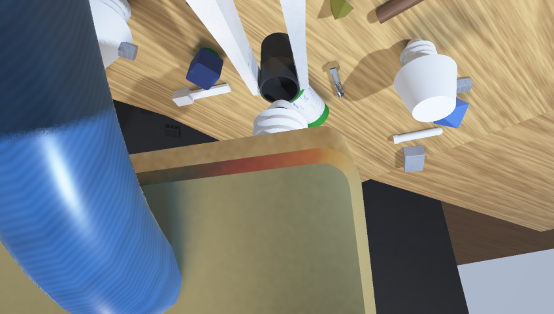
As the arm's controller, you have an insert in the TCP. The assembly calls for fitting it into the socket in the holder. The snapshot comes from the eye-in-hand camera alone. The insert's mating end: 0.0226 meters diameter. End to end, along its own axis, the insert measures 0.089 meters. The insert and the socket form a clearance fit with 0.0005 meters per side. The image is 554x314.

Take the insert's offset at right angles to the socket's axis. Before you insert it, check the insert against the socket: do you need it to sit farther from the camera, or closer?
Closer
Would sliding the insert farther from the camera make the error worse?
Yes
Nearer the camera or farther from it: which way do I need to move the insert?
Nearer the camera.
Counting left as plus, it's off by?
-1 mm
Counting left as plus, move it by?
1 mm
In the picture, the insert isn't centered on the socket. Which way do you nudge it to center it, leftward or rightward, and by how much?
Leftward, 1 mm
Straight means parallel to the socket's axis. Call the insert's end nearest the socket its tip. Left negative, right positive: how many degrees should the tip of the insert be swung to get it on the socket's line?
-3°
